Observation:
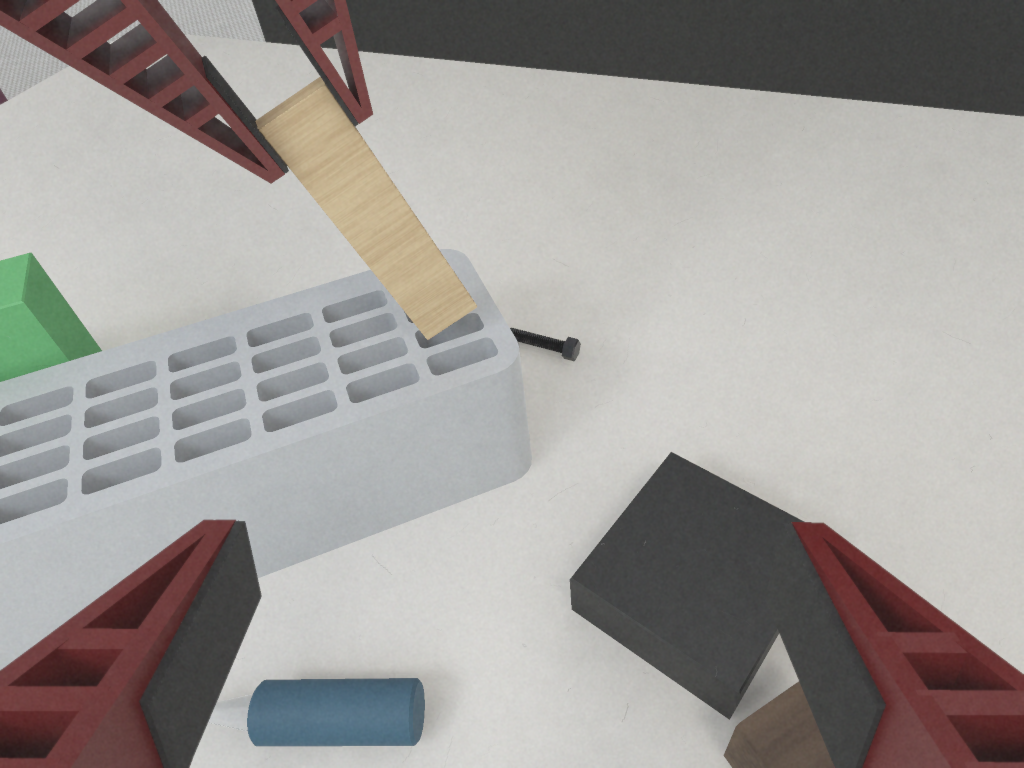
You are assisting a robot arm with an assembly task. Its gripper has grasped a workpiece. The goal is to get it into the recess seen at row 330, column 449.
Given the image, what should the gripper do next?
Swing the workpiece's top 19.1° to the right, pivoting on its tip. Shift the workpiece 6.9 mm further from the camera. Then guide it straight in.
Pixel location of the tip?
(449, 318)
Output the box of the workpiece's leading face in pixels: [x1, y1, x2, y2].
[421, 296, 477, 340]
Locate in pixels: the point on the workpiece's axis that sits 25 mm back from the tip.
(412, 268)
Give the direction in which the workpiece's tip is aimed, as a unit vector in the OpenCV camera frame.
[0.40, 0.56, 0.72]
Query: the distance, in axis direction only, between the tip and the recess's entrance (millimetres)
11.4
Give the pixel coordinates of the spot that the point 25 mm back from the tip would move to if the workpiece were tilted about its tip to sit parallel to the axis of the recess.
(437, 258)
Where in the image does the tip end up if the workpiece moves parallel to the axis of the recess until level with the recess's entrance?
(454, 342)
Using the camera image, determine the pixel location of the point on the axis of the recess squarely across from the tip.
(444, 306)
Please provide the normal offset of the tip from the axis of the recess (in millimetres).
7.0
